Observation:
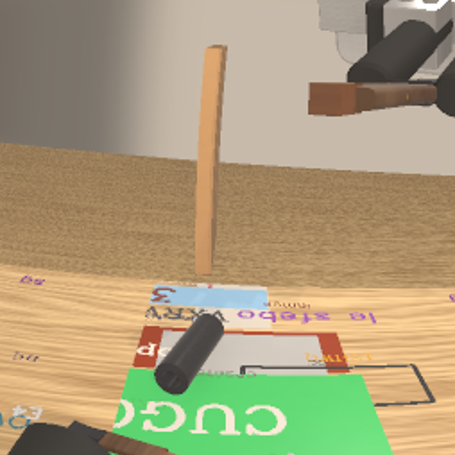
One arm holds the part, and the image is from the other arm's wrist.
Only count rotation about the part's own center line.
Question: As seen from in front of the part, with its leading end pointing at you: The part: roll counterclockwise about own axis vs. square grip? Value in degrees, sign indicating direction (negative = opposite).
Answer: 5
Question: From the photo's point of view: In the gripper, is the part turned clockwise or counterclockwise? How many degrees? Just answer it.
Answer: counterclockwise, 5°
